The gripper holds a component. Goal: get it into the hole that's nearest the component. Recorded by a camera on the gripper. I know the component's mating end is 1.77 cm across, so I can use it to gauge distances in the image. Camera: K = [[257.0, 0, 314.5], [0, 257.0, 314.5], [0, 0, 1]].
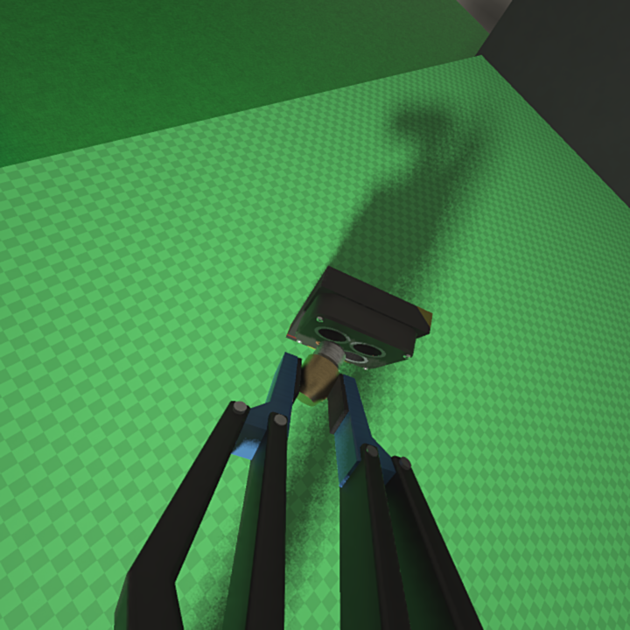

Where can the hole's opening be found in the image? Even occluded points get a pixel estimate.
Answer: [332, 335]

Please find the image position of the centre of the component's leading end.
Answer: [334, 347]

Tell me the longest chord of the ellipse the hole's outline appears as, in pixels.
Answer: 30

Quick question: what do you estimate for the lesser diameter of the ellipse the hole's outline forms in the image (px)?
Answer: 10

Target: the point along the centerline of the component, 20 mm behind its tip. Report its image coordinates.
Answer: [317, 374]

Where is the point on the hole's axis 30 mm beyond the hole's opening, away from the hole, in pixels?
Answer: [317, 382]

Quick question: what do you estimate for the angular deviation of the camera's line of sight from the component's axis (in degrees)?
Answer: 60.8

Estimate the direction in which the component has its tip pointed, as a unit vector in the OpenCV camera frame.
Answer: [0.50, -0.68, 0.54]

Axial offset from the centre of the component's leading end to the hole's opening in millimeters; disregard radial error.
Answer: 8.0 mm

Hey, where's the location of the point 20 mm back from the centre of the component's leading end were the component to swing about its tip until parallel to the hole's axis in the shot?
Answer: [324, 380]

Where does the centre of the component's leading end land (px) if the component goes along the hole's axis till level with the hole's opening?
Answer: [338, 335]

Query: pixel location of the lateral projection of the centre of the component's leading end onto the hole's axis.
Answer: [328, 347]

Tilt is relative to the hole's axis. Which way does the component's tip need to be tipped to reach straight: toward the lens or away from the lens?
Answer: Toward the lens, by 12.2°.

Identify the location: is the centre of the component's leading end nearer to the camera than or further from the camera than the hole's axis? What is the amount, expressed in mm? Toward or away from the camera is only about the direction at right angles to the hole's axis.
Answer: 2.4 mm nearer

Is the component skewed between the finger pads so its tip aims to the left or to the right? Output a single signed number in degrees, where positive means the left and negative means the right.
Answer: -16.4
